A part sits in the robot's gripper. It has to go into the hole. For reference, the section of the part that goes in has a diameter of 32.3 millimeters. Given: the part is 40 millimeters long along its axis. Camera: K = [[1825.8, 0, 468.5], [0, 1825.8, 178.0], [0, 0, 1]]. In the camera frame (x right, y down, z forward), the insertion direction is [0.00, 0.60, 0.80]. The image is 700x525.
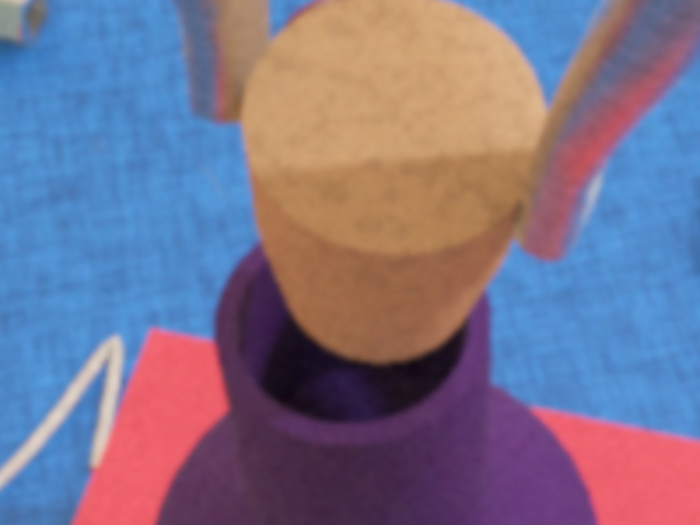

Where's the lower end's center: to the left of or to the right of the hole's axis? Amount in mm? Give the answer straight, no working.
right, 4.2 mm
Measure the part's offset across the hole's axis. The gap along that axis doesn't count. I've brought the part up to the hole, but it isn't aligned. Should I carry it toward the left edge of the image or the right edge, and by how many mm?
The left edge, 4.2 mm
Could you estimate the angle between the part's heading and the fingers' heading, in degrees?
0 deg
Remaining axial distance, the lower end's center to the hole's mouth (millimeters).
16.5 mm
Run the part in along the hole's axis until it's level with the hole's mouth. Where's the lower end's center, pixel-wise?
[384, 337]
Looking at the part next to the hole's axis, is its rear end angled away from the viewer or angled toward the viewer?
toward
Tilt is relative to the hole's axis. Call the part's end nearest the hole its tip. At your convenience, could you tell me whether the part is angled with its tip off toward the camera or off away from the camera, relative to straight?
Away
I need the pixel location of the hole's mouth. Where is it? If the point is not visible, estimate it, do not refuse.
[352, 321]
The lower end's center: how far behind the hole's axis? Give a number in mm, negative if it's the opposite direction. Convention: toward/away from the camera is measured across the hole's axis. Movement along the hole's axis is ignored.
-3.2
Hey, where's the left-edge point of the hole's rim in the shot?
[235, 331]
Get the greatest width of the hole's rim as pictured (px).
234 px
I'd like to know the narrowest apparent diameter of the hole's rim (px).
197 px
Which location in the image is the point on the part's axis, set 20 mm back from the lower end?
[386, 199]
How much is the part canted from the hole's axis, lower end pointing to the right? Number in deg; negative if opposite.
-4
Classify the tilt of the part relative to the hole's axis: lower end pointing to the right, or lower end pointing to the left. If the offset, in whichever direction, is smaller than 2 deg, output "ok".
left
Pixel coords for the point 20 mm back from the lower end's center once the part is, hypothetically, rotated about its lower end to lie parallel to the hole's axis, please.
[372, 181]
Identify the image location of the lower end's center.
[379, 271]
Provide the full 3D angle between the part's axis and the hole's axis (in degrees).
9 deg
